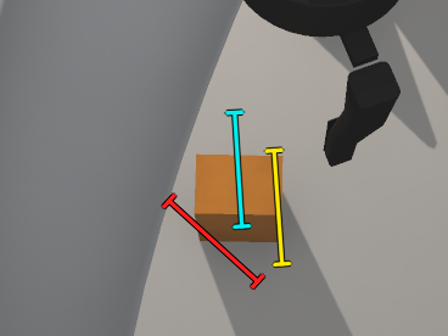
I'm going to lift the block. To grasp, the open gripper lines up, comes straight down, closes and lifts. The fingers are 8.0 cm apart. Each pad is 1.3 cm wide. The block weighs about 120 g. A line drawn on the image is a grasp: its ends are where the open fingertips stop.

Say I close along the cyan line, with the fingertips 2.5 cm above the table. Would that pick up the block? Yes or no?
No
